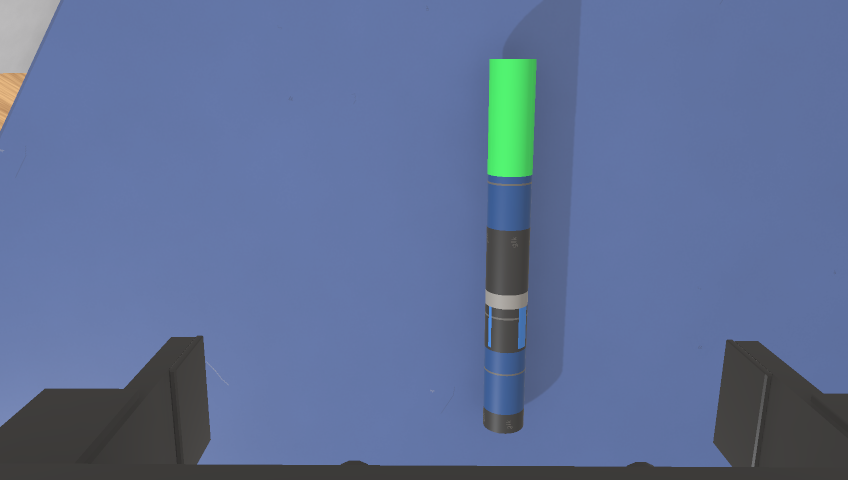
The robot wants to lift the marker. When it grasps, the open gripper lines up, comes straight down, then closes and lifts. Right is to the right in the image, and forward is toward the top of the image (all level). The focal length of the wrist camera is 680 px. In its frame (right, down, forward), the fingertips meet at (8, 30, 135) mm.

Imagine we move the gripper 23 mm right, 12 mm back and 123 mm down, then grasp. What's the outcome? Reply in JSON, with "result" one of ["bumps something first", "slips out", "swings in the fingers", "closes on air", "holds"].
{"result": "holds"}
